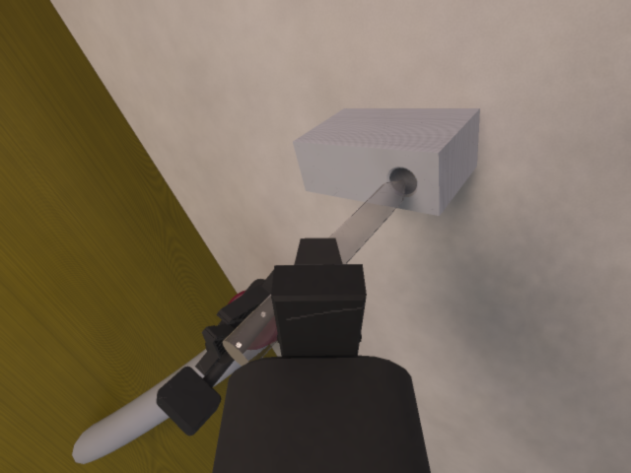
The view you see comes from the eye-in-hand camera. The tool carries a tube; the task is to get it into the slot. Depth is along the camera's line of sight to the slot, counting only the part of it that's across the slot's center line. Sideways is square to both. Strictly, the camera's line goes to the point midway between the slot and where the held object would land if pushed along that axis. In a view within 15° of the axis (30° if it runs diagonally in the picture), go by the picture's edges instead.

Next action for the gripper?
It's lined up and straight, so guide it straight in.
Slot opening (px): (402, 182)
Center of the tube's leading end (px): (402, 182)
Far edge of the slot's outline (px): (394, 190)
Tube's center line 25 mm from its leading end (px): (373, 213)
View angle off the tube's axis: 40°
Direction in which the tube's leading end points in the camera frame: [0.60, -0.57, 0.57]
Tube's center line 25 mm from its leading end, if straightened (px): (373, 213)
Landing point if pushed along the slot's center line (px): (402, 182)
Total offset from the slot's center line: 0.0 cm
